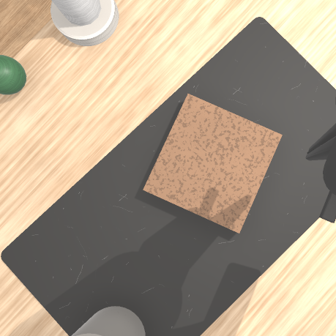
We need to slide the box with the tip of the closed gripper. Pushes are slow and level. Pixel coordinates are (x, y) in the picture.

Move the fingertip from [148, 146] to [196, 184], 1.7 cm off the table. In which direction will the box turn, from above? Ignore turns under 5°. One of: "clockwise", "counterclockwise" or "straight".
counterclockwise
